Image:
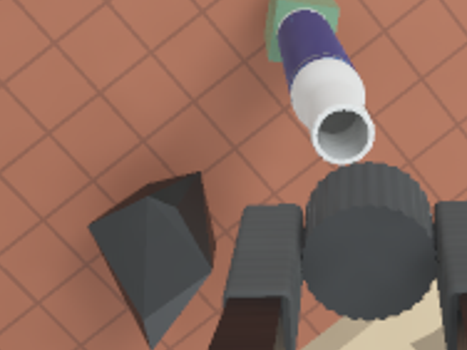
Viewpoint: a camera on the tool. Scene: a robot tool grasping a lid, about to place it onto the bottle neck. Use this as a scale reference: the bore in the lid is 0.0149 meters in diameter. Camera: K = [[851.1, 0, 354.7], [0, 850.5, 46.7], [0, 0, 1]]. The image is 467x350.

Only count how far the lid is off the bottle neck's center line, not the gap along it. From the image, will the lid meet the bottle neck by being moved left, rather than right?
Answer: No

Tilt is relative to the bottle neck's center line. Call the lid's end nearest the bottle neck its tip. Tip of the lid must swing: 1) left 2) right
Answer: 1

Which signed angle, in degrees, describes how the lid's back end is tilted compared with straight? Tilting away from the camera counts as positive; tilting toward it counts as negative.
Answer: +6°

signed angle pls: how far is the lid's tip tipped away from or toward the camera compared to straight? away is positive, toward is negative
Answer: -6°

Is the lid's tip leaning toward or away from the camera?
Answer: It's leaning toward the camera.
